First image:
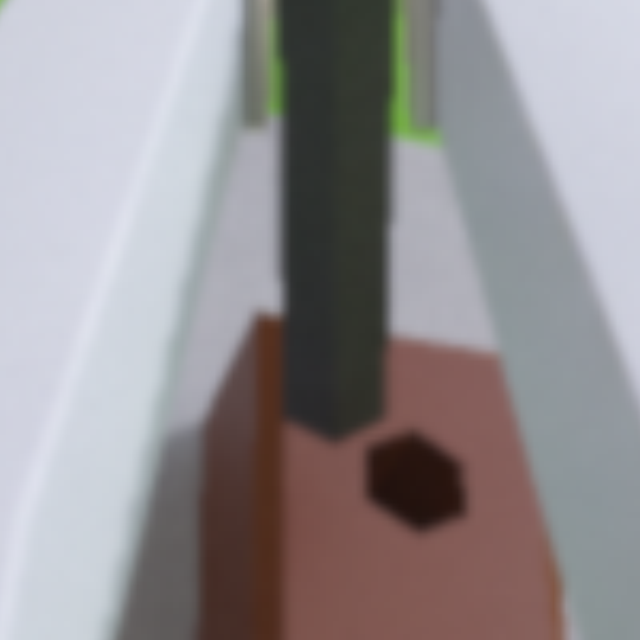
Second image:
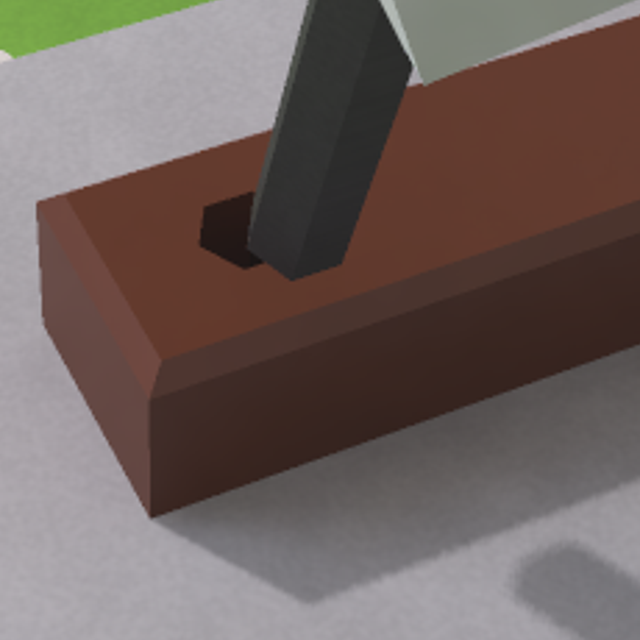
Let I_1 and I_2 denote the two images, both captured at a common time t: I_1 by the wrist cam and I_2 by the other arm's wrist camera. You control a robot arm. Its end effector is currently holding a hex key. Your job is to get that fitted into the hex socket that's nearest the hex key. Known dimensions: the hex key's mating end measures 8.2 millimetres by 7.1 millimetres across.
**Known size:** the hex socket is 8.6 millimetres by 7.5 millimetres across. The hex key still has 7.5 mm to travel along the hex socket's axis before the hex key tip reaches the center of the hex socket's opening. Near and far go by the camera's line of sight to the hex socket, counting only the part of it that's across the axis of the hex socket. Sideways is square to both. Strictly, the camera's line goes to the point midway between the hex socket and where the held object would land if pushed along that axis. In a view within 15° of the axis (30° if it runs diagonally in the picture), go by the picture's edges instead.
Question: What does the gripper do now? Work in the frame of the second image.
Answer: Swing the hex key's top 7 degrees left and 16 degrees away from the camera, pivoting on its leading end. Move the hex key 3.7 mm left and 7.6 mm away from the camera. Then guide it straight in.
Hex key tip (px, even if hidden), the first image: (334, 398)
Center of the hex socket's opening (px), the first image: (415, 480)
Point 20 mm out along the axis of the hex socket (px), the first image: (511, 316)
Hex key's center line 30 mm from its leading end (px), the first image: (335, 102)
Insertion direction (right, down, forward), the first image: [-0.30, 0.73, 0.62]
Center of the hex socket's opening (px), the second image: (248, 229)
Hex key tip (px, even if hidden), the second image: (296, 235)
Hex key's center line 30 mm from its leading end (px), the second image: (365, 16)
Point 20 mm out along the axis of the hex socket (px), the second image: (256, 37)
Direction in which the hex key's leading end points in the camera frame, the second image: [-0.12, 0.42, 0.90]
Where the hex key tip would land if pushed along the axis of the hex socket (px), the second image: (292, 303)
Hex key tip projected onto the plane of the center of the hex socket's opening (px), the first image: (302, 458)
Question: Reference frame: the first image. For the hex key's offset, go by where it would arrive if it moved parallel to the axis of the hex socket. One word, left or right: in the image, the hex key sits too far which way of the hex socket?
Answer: left
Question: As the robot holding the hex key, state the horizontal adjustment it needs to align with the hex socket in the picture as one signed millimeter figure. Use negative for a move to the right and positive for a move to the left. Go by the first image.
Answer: -7.7 mm
